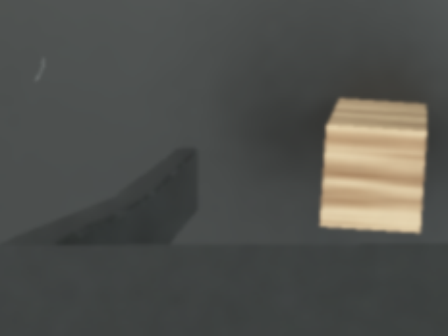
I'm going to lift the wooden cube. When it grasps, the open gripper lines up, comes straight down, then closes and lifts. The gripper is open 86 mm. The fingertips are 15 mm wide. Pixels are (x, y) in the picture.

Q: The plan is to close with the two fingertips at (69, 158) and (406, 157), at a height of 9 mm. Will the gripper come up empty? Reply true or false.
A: true
